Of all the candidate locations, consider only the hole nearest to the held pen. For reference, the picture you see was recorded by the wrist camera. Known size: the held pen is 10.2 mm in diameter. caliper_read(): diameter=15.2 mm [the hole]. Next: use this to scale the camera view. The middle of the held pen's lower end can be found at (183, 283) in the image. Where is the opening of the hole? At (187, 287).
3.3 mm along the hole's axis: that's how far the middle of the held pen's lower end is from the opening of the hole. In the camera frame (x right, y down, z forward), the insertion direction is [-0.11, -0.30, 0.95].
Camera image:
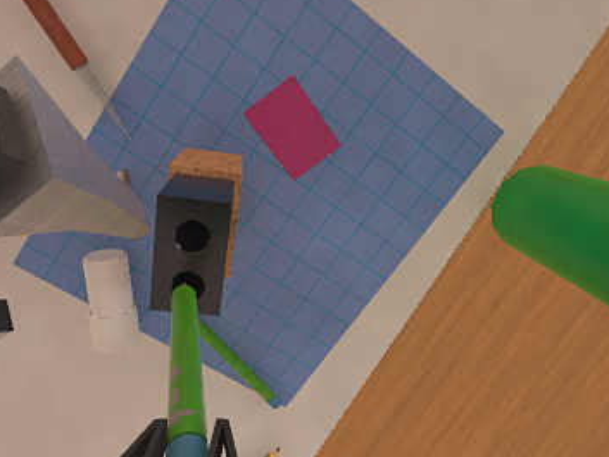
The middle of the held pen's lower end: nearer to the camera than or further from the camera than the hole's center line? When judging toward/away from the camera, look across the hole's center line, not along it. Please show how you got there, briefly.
Leading end at (183, 283), hole at (187, 287)
Gap along the axis ≈ 3.3 mm
Pushed straight in, it lands at (184, 280)
Its miss has a component of 5.5 px nearer to the camera
Scale that way ≈ 1.95 px/mm
Offset = 5.5 / 1.95 = 2.8 mm
Answer: nearer
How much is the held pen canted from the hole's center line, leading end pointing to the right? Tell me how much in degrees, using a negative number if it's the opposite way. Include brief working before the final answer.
Leading end at (183, 283)
50 mm back along its center line: (184, 337)
If it were straight, that would be at (166, 339)
The difference has a component of 17.1 px to the right
At about 2.82 px/mm, that's 17.1 / 2.82 = 6.1 mm
Its back end leans asin(6.1 / 50) = 7° that way, so its leading end points to the left
Answer: -7
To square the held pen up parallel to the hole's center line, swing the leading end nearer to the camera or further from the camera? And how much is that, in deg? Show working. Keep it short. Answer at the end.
If it were straight, the held pen would be seen about 25° from end-on
It's seen about 23° from end-on
Its back end leans 25 - 23 = 2° nearer to the camera, so its leading end points further from the camera
Answer: nearer, 2°
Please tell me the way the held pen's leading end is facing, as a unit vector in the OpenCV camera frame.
[-0.24, -0.29, 0.93]
